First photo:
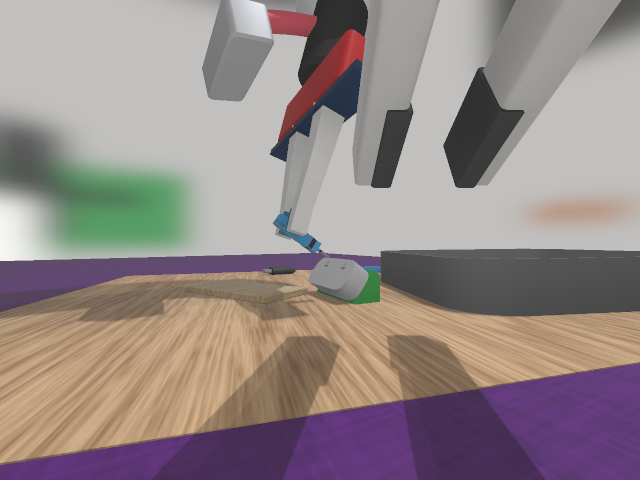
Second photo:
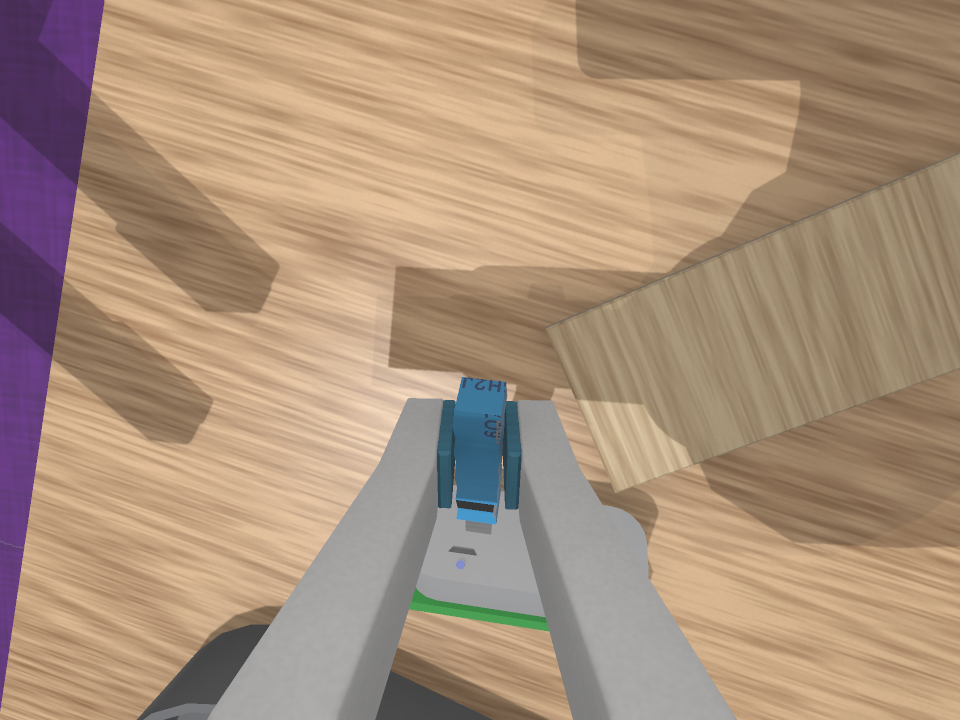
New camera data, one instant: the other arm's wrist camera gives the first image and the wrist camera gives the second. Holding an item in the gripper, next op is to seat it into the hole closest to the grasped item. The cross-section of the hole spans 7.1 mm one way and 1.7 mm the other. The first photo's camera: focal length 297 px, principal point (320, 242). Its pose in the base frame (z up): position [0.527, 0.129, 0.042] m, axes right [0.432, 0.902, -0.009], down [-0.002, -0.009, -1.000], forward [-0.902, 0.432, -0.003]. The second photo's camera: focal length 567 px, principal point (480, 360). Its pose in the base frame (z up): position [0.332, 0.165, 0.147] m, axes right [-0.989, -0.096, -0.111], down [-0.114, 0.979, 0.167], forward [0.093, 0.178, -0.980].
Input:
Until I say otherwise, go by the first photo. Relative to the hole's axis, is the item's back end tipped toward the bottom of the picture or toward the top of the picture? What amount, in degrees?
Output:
1 degree down

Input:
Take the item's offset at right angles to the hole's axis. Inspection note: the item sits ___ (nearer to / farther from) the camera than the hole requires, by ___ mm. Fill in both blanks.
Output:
Farther from, 3.8 mm

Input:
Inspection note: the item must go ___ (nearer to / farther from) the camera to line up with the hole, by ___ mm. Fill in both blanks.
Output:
Nearer to, 3.8 mm

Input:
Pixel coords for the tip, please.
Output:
(328, 257)

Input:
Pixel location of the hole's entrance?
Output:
(342, 268)

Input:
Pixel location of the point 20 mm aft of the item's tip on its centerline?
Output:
(306, 241)

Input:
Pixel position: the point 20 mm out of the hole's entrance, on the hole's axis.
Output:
(322, 251)

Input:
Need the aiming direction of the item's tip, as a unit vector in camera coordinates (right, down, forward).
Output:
[0.74, 0.57, 0.36]

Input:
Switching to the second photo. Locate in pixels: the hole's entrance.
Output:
(463, 550)

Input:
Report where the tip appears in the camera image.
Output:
(478, 530)

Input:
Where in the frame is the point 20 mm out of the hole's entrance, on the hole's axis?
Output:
(461, 508)

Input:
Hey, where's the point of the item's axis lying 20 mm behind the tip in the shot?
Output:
(479, 481)

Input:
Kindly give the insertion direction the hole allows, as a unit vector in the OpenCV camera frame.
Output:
[-0.01, 0.68, 0.73]

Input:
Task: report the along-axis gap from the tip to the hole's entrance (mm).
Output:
12.3

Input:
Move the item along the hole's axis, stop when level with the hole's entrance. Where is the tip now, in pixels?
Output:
(478, 555)

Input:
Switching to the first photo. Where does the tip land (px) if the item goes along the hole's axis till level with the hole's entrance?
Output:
(340, 267)

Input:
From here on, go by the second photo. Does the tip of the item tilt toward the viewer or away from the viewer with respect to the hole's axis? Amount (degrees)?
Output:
1 degree toward

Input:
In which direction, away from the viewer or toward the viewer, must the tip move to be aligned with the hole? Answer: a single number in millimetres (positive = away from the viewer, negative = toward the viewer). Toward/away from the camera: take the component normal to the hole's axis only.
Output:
1.2

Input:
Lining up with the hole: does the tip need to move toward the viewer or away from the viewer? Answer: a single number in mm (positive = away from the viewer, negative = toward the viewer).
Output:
1.2
